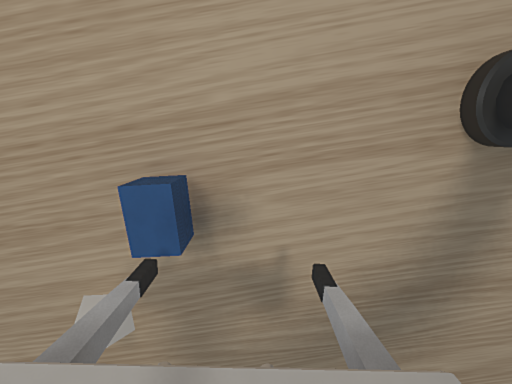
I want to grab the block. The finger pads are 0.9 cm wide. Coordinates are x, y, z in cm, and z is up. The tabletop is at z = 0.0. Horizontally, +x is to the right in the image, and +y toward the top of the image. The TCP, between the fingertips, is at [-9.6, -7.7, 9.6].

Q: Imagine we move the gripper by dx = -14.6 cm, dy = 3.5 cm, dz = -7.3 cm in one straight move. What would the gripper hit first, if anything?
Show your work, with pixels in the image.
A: Path of the gripper's tip: [235, 268] to [90, 194]
Height above the table: 9.6 cm to 2.3 cm
After 12.7 cm, a finger hits the block at [175, 217].
Answer: The block

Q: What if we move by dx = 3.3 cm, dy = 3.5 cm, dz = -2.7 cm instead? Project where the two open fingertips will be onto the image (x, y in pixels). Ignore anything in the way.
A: [210, 206] and [348, 210]

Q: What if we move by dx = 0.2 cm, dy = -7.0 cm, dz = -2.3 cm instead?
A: [179, 323] and [302, 326]
